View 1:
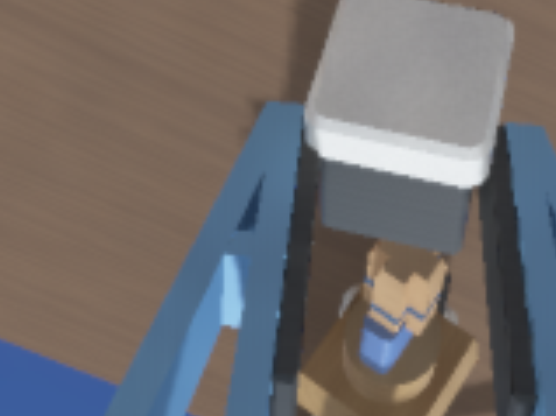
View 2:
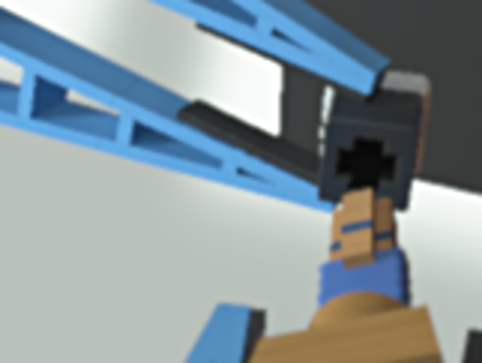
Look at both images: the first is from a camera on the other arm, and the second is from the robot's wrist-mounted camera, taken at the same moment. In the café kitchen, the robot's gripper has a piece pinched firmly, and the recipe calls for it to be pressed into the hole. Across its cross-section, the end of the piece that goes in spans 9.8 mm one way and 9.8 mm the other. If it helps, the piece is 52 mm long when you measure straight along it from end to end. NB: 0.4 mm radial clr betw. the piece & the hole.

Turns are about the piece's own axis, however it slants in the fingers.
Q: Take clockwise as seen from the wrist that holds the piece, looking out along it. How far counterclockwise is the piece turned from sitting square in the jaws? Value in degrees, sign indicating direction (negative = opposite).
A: 21.2
